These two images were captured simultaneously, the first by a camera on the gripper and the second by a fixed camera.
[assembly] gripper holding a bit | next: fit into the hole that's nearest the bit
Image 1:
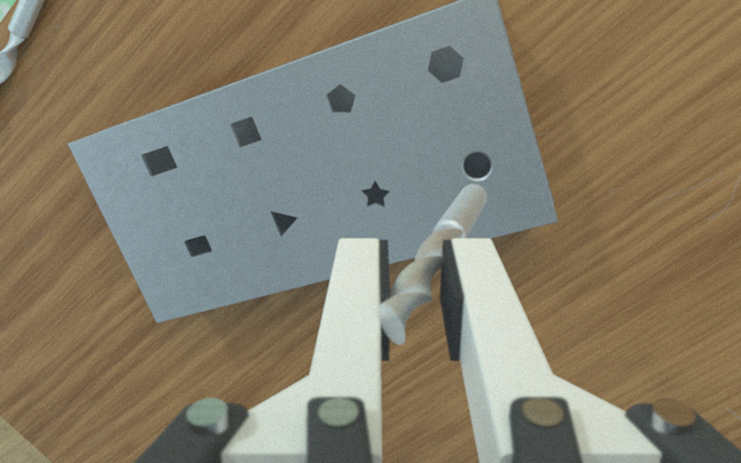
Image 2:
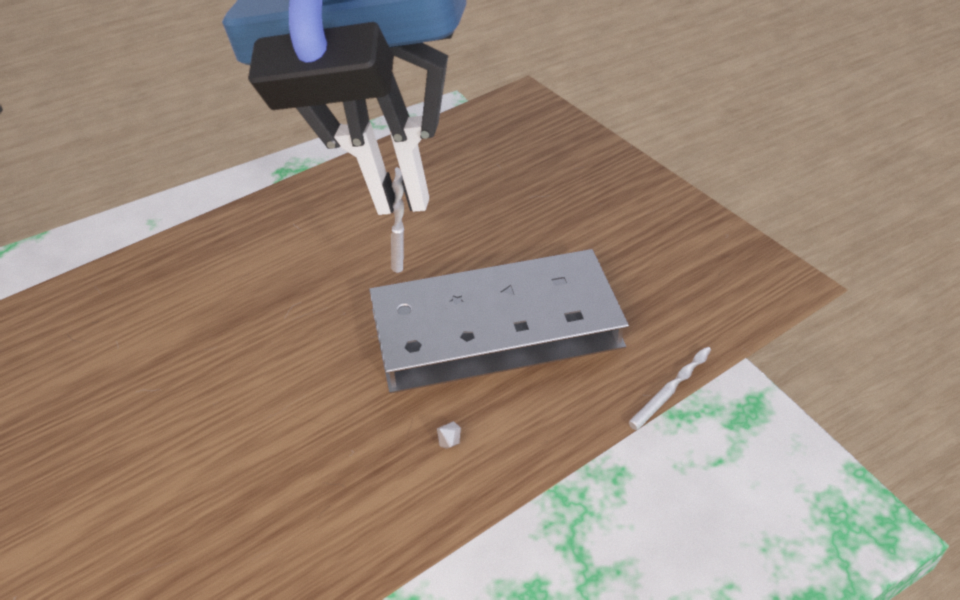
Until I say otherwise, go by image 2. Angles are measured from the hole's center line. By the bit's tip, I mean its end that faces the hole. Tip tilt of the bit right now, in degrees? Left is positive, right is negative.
+5°

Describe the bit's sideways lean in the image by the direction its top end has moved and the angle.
Right, 5°

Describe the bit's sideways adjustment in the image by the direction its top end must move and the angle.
Left, 5°

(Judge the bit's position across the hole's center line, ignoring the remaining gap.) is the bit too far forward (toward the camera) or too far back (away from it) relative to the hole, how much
too far forward, 2.4 mm

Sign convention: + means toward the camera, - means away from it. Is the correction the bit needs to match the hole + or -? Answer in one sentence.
The correction is -.

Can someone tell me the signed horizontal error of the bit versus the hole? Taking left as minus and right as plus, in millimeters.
-1.1 mm

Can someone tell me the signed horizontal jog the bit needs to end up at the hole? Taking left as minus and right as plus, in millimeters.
+1.1 mm

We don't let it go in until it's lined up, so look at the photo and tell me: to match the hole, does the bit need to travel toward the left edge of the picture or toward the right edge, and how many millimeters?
Toward the right edge, 1.1 mm

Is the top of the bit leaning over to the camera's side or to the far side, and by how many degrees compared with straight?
To the camera's side, 6 degrees.

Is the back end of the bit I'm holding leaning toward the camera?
Yes.
